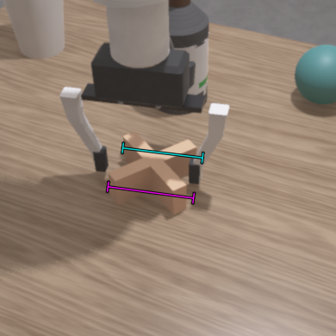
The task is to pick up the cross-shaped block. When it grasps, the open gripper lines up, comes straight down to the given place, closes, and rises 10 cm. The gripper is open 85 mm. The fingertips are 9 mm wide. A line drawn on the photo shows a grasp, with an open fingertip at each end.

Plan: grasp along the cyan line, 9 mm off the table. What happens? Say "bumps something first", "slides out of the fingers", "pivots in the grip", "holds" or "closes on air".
slides out of the fingers
